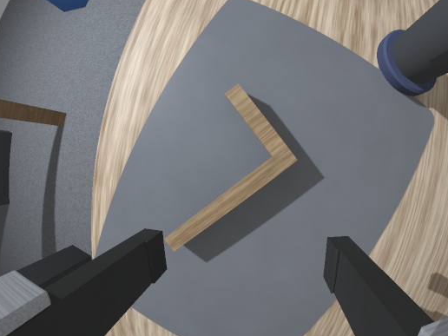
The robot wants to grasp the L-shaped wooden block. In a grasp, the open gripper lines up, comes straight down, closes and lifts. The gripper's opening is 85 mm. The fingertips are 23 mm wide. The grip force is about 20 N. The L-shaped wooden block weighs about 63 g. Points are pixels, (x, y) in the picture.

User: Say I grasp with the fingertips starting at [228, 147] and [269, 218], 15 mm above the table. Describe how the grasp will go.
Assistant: It's held firmly, and lifts cleanly.
